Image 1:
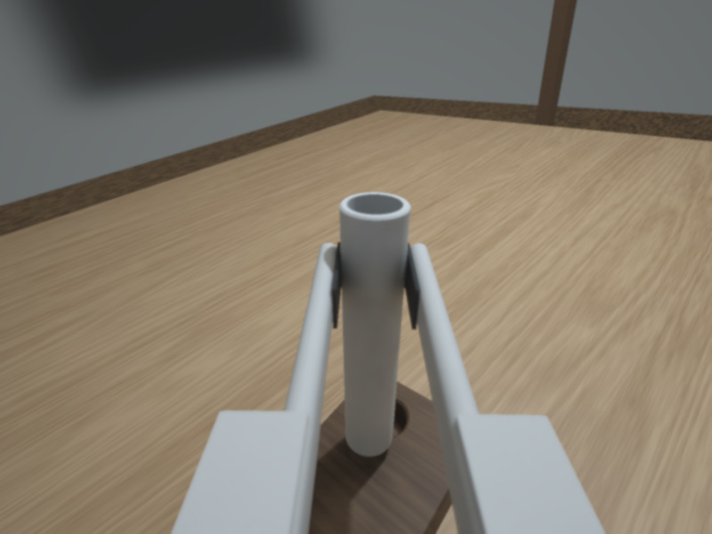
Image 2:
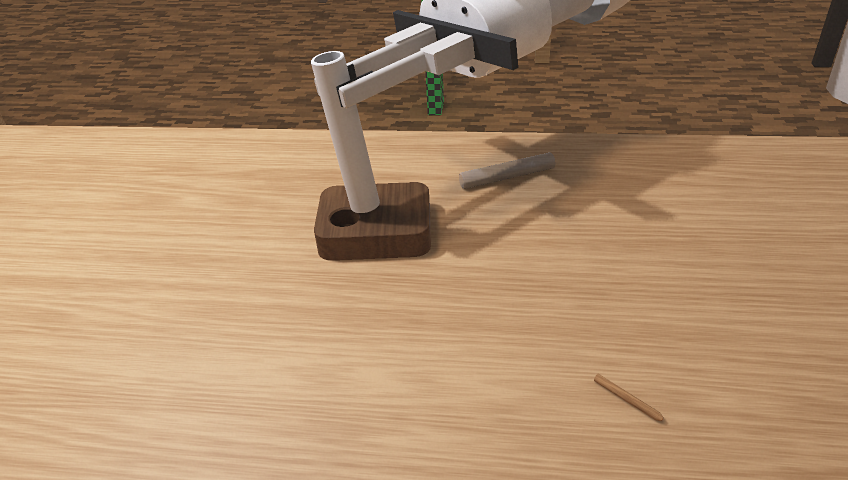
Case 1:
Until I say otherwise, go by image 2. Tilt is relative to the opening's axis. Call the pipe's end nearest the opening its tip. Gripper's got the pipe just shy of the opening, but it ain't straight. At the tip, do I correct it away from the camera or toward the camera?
Away

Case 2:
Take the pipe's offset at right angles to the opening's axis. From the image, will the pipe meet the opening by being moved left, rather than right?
Yes

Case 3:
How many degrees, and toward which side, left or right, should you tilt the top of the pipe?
5.9 degrees, right
